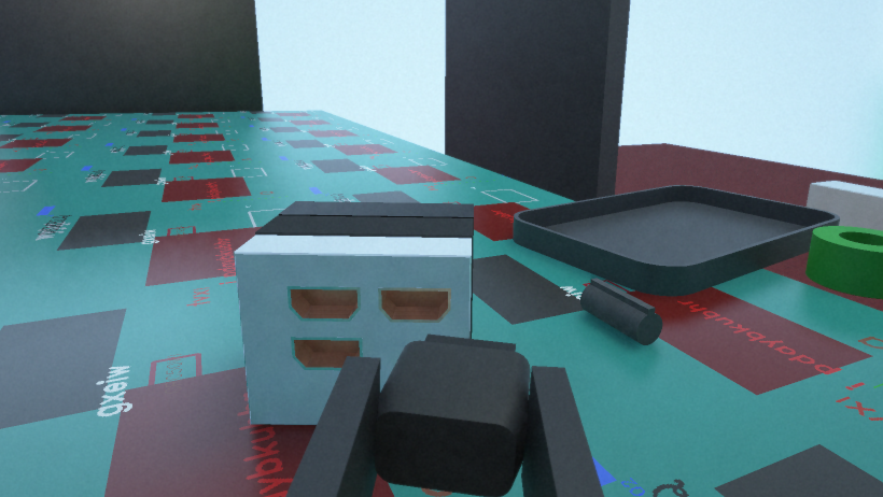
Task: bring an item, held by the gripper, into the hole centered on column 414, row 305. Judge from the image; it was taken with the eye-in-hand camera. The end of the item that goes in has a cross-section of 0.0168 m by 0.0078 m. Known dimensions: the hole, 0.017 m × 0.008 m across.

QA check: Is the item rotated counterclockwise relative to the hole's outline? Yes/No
No
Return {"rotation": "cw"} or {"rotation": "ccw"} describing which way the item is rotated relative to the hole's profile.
{"rotation": "cw"}
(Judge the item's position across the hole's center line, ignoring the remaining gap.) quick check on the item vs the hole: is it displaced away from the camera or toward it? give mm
toward the camera, 8.0 mm
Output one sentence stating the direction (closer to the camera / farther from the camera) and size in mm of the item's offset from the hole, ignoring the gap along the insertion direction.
The item is 8.0 mm closer to the camera.
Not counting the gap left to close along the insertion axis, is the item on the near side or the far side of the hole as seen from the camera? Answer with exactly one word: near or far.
near
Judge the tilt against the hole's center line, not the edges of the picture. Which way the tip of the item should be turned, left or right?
It should be turned to the left.
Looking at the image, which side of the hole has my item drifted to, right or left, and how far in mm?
Right, 13.6 mm
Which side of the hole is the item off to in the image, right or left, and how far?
Right, 13.6 mm
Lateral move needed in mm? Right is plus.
-13.6 mm
